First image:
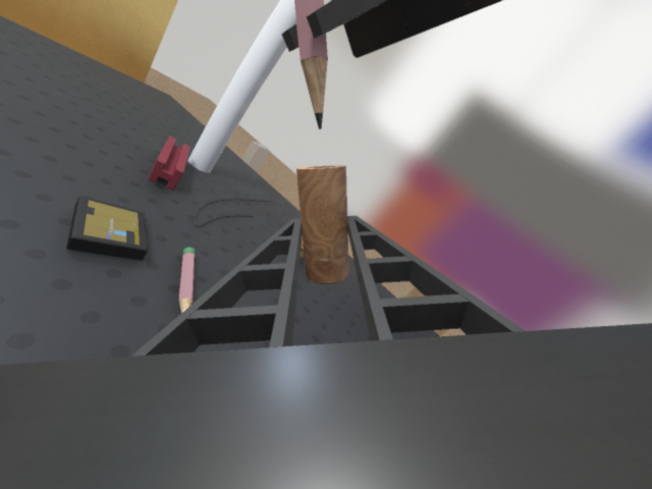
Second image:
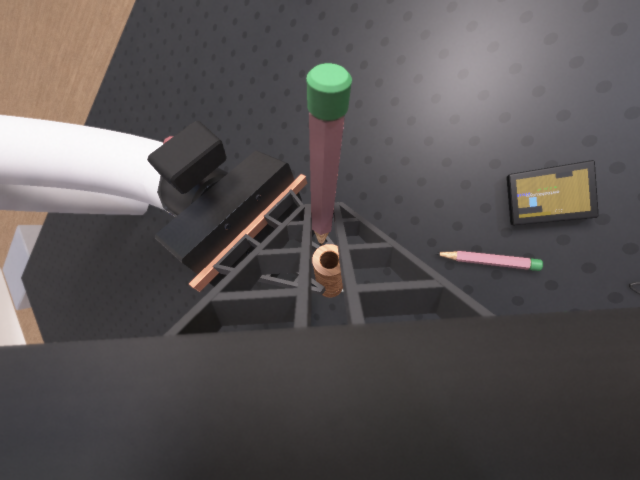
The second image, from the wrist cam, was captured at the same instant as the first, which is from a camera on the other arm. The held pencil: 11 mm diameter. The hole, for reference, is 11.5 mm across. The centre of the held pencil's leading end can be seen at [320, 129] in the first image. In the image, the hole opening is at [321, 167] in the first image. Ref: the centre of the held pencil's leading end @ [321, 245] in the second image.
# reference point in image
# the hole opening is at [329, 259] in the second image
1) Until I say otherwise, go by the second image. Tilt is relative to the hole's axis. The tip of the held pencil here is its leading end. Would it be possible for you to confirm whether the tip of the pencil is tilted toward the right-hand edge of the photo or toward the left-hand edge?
It is tilted toward the left-hand edge.
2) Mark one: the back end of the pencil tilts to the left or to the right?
right
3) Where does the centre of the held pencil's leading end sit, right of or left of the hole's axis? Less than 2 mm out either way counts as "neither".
left
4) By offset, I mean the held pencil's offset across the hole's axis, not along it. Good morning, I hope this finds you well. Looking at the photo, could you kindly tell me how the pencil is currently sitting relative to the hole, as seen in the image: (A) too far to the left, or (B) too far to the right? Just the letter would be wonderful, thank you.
A
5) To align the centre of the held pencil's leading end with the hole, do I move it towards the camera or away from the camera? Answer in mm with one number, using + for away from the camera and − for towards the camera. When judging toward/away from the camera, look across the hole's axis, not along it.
-3.3
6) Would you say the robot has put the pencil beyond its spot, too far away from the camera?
Yes
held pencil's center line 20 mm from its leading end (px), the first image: [314, 68]
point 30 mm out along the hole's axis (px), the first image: [316, 83]
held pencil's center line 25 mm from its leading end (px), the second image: [322, 221]
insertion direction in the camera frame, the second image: [0.03, 0.46, 0.89]
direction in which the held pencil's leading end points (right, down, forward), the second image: [-0.03, 0.45, 0.89]
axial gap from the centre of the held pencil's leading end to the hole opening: 13.9 mm
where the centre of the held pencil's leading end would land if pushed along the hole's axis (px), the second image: [322, 255]
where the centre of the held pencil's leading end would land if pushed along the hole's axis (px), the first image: [322, 167]
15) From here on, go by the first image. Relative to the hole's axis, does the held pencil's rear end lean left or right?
left
